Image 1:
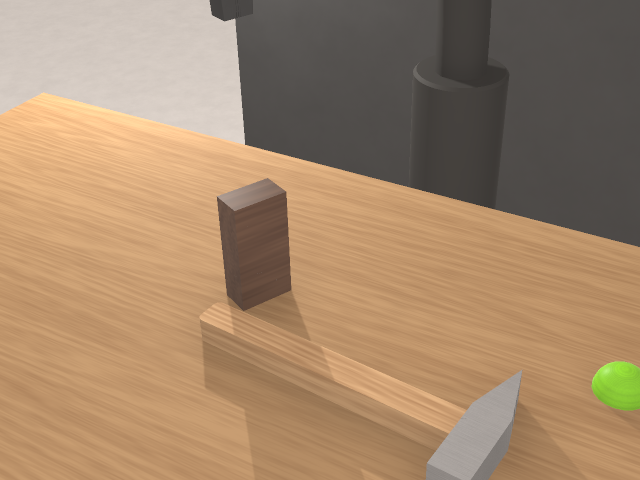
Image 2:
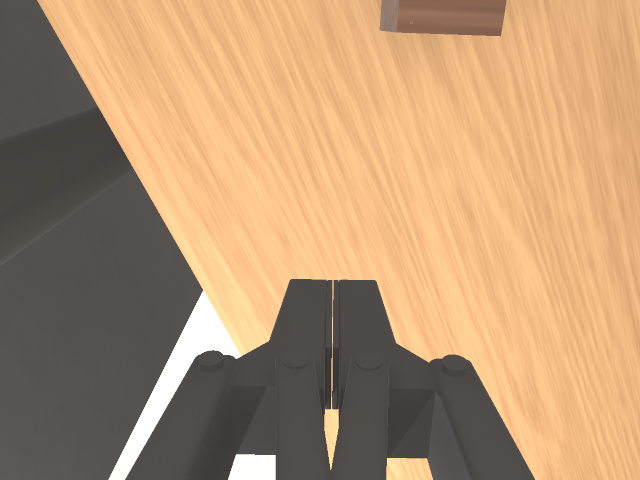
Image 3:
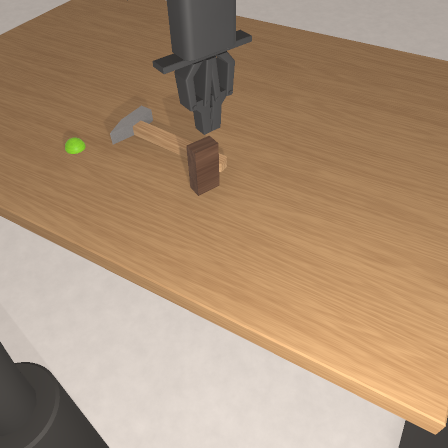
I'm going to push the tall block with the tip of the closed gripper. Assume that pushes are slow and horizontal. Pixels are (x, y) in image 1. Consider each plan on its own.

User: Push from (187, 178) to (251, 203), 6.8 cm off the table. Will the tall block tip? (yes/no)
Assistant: yes

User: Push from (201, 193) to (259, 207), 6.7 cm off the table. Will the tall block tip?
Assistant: Yes.
